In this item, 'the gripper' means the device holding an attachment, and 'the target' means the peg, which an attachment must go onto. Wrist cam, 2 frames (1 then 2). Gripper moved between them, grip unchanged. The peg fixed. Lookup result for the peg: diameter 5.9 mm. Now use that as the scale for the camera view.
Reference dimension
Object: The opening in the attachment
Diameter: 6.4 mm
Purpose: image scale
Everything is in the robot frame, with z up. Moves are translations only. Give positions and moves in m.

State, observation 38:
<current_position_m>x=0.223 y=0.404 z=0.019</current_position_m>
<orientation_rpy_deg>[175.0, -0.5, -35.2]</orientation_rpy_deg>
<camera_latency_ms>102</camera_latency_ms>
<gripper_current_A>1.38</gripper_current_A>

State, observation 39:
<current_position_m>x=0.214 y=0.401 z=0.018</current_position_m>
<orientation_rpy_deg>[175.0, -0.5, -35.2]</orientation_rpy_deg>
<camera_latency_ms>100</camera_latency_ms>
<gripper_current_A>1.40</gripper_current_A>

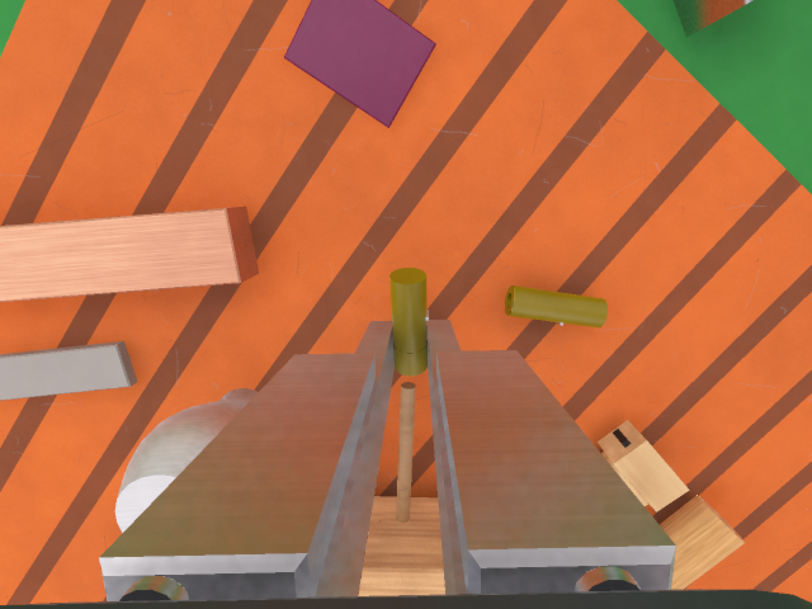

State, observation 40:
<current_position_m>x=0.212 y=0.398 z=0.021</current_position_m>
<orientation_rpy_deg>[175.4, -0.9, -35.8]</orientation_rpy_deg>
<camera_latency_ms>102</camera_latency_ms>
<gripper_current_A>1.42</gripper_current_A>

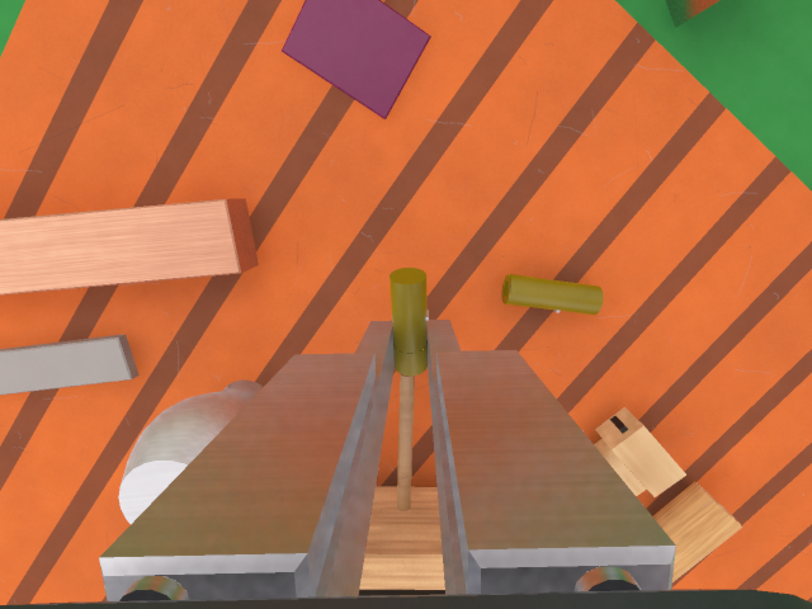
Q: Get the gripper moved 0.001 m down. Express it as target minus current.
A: x=0.000 y=0.000 z=-0.001

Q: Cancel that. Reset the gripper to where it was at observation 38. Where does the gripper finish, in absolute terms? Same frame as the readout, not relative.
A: x=0.223 y=0.404 z=0.019
